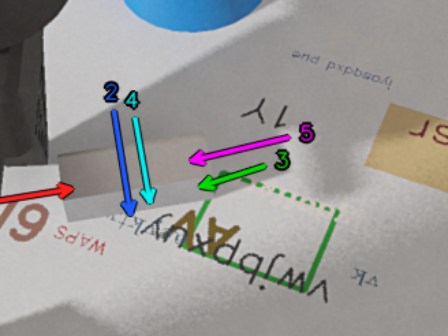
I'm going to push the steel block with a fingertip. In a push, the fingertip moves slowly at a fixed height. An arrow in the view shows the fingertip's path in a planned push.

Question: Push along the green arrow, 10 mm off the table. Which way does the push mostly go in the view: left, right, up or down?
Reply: left

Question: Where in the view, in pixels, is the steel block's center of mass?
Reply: [136, 176]

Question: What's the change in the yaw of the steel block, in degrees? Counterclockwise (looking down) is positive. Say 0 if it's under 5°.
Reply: -11
